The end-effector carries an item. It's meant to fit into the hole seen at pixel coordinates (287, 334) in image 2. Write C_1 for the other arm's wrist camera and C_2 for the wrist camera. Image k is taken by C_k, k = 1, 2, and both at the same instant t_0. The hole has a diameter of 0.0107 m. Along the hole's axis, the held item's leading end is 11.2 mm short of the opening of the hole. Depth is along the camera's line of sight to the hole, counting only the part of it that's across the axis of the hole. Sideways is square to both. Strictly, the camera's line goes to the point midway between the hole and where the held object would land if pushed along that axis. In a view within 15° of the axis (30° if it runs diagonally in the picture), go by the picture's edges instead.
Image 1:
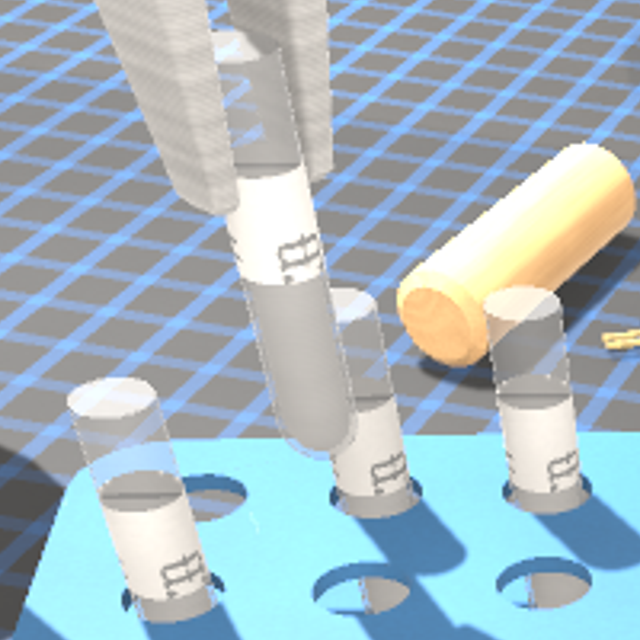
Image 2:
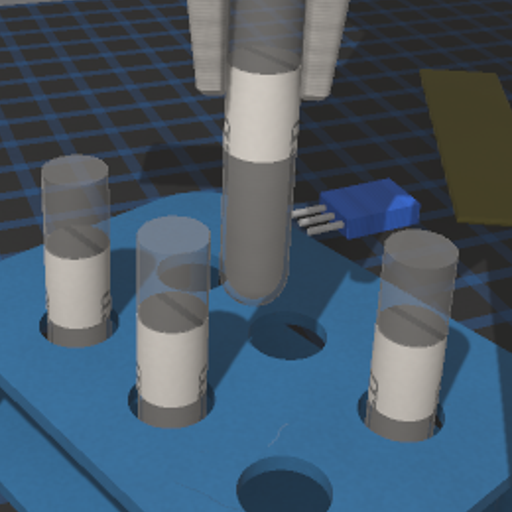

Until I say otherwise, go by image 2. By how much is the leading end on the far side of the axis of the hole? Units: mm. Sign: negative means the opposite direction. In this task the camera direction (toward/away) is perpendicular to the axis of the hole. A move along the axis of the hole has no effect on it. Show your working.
Image 2: leading end at (252, 299), hole at (287, 334)
Image 1: leading end at (325, 453), hole at (361, 588)
Let g be the gap along the axis, d the offset away from image 2's camera, and s the offset to the right in image 2
s ≈ -4.8 mm
In image 2 it looks 3.9 mm out along the axis: 0.8 g + 0.59 d + 0.01 s = 3.9
In image 1 it looks 14.7 mm out along the axis: 0.84 g - 0.45 d - 0.29 s = 14.7
Solving: g = 11.3 mm, d = -8.6 mm
Answer: -8.6
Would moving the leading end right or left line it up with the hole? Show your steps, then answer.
Leading end at (252, 299), hole at (287, 334)
Gap along the axis ≈ 11.2 mm
Pushed straight in, it lands at (248, 373)
Its miss has a component of 36.6 px left
Scale that way ≈ 7.66 px/mm
Offset = 36.6 / 7.66 = 4.8 mm
Answer: Right
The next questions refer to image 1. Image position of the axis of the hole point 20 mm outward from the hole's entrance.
(324, 423)
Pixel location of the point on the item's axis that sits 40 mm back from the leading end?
(237, 70)
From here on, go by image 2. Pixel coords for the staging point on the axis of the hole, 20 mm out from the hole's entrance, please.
(296, 205)
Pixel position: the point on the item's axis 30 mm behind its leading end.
(263, 73)
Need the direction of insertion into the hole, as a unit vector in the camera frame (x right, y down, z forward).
[-0.05, 0.91, 0.40]
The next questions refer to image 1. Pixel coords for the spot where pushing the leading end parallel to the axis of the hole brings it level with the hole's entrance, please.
(345, 542)
